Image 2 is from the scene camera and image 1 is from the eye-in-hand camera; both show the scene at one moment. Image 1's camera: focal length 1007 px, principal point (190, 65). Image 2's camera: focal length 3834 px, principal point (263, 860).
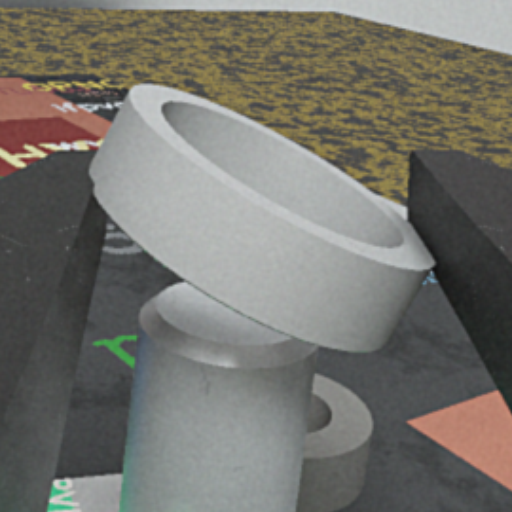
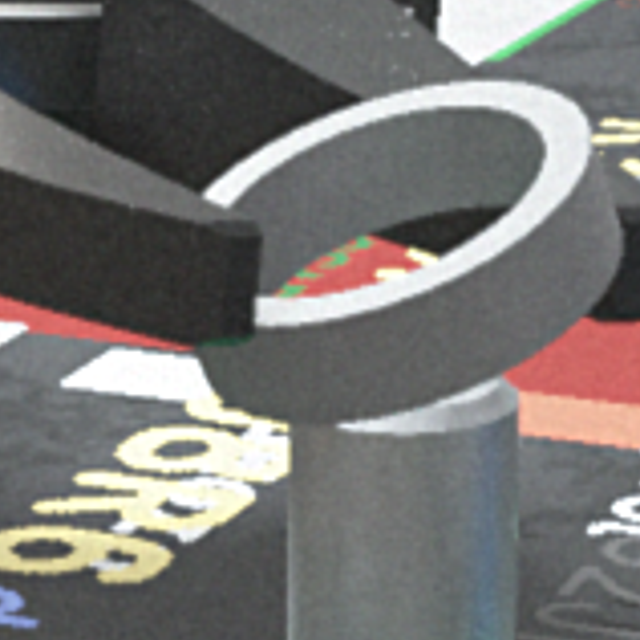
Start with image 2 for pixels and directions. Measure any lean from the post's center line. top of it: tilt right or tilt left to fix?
right

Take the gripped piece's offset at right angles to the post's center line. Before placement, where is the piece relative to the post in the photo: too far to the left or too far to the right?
It's too far to the right.

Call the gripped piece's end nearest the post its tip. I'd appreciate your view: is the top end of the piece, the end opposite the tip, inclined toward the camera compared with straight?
Yes

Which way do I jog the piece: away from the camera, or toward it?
away

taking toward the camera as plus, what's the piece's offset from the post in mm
+1.1 mm

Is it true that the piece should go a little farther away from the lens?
Yes
